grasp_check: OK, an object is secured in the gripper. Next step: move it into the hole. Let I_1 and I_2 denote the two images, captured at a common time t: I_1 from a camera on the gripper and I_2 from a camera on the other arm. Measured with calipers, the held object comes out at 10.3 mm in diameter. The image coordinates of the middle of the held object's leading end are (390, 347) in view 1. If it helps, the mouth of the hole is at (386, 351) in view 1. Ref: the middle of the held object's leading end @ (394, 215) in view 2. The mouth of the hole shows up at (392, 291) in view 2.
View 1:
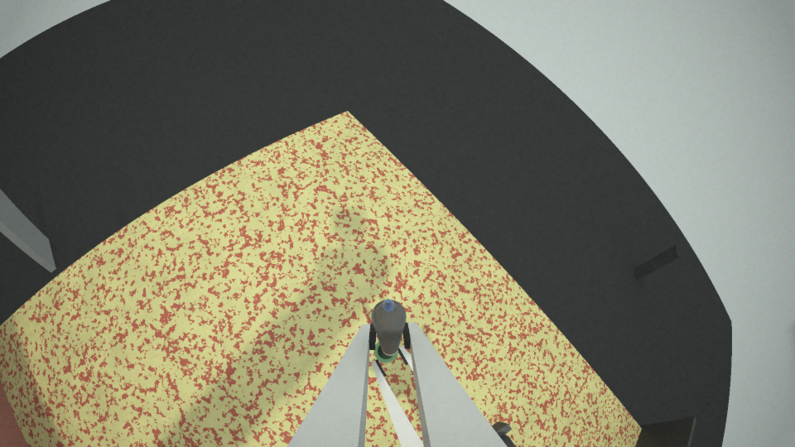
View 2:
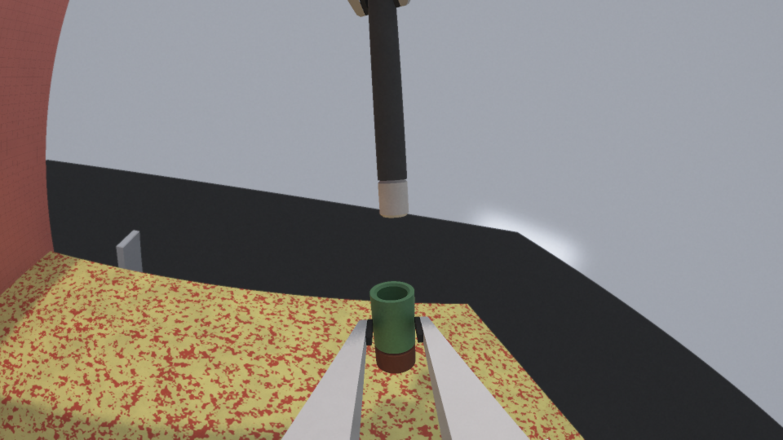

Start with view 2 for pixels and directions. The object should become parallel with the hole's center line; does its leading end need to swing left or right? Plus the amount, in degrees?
0.5° left

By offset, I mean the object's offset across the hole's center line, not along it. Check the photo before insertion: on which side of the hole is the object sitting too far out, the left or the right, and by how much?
The right, 2 mm

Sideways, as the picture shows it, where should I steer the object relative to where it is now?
Further left

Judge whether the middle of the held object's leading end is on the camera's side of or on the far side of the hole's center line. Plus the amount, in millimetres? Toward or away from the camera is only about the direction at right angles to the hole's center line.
1 mm to the far side

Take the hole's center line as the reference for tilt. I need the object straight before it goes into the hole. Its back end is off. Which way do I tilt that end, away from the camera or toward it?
Toward the camera.

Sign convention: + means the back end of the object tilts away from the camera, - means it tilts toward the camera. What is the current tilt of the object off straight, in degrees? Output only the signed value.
+4.7

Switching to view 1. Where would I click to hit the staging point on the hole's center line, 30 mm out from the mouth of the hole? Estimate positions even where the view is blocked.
(387, 350)

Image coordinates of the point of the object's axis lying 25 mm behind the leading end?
(389, 343)

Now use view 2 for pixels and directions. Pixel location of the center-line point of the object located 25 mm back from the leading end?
(390, 144)

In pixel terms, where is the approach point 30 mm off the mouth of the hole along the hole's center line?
(388, 215)

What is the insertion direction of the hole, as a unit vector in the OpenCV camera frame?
[0.05, 0.96, 0.27]

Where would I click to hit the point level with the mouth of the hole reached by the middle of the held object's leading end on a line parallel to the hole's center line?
(397, 289)

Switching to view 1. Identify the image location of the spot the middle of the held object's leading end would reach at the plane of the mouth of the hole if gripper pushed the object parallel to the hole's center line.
(388, 348)

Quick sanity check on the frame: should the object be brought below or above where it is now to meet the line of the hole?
Below

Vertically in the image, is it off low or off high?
High
